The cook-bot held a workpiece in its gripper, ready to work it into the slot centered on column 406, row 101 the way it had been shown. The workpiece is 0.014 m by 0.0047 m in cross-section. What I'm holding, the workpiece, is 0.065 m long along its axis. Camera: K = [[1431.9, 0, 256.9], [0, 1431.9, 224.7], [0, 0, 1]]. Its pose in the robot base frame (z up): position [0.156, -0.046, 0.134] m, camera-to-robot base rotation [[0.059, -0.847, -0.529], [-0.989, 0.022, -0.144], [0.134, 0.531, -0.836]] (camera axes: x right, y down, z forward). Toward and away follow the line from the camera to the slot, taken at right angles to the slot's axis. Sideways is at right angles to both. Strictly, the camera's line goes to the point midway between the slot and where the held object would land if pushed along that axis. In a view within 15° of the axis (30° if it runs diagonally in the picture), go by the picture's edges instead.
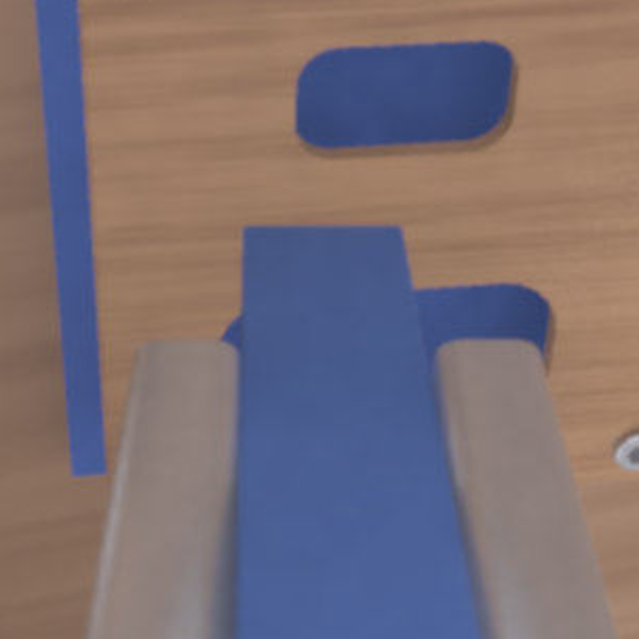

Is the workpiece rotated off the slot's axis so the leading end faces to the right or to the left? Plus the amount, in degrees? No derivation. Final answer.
right, 6°
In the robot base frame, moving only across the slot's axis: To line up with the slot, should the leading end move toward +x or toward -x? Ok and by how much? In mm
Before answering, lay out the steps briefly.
Move to the right ≈ 12.0 mm, along [0.41, -0.91, 0.00]
Move further from the camera ≈ -3.6 mm, along [-0.91, -0.41, 0.00]
x: 12.0 × 0.41 + -3.6 × -0.91 = 8.2 mm
=> +x, 8.2 mm
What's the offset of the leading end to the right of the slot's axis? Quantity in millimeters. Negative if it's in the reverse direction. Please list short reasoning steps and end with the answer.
Leading end at (321, 245), slot at (406, 101)
Gap along the axis ≈ 11.9 mm
Pushed straight in, it lands at (300, 178)
Its miss has a component of 127.3 px to the left
Scale that way ≈ 10.62 px/mm
Offset = 127.3 / 10.62 = 12.0 mm
=> -12.0
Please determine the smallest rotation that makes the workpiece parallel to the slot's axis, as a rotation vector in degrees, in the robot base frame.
[8, -4, 0]
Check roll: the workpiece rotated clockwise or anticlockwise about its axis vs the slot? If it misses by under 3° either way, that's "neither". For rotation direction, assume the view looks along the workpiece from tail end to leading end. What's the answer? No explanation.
neither
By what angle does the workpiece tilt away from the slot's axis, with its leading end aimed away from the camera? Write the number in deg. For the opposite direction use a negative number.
7
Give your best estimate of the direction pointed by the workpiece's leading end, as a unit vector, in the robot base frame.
[-0.07, -0.14, -0.99]
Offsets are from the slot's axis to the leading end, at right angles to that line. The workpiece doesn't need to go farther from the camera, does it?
No, it doesn't.
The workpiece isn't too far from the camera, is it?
Yes, it is.
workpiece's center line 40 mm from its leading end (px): (346, 548)
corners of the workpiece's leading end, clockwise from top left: (248, 227), (396, 227), (394, 263), (248, 263)
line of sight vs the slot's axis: 31°
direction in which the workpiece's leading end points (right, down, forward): [0.00, -0.47, 0.88]
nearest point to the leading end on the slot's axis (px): (437, 164)
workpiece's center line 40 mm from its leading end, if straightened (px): (426, 578)
